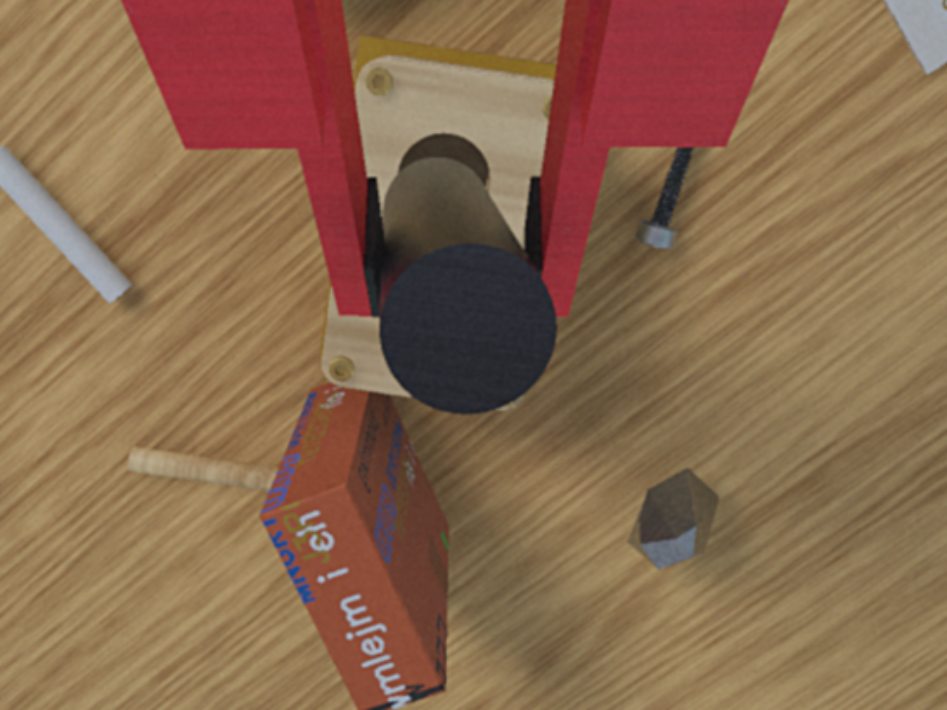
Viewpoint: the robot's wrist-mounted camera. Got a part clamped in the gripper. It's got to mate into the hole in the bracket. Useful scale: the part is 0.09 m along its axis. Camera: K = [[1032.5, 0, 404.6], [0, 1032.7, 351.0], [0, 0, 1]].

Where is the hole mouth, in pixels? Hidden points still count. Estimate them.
x=443, y=180
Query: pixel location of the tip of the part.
x=436, y=211
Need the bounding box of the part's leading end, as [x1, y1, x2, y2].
[382, 157, 489, 263]
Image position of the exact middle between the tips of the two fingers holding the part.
x=453, y=274
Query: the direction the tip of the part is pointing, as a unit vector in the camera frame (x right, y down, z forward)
[-0.02, -0.30, 0.95]
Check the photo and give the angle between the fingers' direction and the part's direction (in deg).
40°
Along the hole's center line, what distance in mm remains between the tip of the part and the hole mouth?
Can't tell exactly from nearly end-on: about 26 to 52 mm. A look from the side would settle it.
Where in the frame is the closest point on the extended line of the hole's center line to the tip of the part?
x=440, y=209
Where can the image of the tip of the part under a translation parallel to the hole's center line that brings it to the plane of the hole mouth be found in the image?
x=439, y=182
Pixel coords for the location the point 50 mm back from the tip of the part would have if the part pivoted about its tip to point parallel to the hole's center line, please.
x=430, y=263
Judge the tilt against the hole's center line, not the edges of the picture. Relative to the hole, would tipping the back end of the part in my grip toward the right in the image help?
No
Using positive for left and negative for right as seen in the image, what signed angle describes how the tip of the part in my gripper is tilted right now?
4°
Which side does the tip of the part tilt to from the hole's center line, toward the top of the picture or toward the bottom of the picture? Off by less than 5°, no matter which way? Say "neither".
neither
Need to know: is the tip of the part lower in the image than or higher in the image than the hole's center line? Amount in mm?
Lower, 0.5 mm
